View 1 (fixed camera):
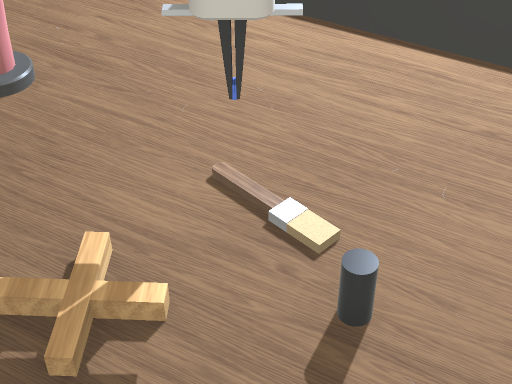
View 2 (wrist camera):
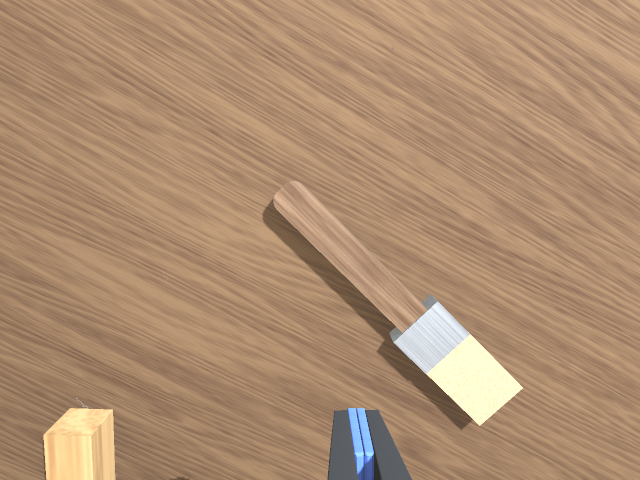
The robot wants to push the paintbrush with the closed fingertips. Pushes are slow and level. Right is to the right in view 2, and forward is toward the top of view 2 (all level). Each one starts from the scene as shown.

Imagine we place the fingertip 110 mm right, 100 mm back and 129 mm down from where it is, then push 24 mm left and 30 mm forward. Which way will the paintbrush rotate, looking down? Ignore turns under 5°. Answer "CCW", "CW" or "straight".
straight

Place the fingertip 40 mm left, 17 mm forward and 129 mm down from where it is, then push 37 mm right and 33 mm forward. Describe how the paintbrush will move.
It slides, and turns clockwise by about 15° (seen from above).

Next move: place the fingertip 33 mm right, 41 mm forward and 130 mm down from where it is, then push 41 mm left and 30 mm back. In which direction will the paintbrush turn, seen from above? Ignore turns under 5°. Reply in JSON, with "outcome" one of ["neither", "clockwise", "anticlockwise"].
{"outcome": "anticlockwise"}

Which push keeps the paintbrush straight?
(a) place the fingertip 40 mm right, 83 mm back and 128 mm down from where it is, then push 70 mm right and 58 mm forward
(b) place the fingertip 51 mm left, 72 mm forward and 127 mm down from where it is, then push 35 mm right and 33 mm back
(b)

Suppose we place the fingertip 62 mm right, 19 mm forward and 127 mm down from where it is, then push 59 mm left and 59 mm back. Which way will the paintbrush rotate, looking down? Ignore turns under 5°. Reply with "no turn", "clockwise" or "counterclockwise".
counterclockwise

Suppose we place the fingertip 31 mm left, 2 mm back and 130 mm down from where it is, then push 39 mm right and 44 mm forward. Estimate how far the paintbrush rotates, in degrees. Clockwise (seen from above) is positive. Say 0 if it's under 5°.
19

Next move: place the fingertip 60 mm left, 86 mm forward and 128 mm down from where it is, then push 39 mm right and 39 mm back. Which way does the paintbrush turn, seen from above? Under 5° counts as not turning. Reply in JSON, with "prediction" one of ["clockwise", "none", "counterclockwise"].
{"prediction": "none"}

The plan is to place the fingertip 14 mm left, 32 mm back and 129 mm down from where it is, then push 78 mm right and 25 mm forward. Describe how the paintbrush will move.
It slides, and turns clockwise by about 25° (seen from above).

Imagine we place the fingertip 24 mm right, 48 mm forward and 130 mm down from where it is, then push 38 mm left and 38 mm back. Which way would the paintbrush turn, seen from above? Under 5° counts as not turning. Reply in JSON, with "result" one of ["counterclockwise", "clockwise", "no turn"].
{"result": "counterclockwise"}
